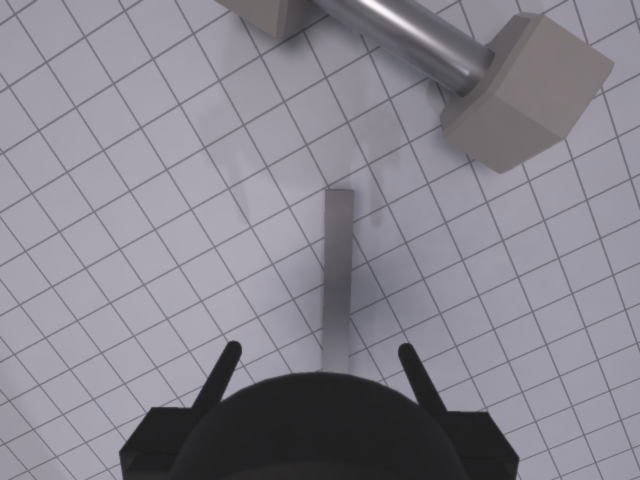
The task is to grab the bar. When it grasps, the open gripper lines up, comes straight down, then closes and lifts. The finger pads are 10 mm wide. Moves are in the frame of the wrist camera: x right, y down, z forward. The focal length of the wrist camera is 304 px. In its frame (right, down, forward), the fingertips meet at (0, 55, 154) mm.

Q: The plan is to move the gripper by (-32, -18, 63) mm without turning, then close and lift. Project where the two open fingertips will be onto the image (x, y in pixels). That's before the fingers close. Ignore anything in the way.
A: (219, 291) and (329, 293)

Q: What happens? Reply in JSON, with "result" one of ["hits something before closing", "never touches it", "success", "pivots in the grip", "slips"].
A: {"result": "hits something before closing"}
